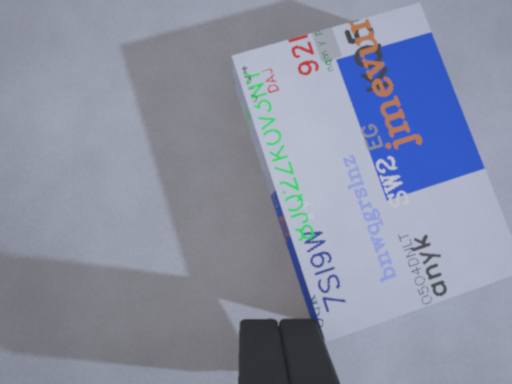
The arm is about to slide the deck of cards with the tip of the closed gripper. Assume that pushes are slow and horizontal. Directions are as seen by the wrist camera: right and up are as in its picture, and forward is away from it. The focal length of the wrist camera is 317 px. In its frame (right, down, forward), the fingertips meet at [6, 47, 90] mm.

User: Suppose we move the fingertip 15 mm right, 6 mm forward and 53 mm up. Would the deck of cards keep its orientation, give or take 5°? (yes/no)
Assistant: yes

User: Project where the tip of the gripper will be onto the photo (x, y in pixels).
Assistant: [324, 171]

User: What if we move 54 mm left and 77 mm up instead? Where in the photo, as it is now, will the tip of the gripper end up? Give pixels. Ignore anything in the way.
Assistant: [87, 83]
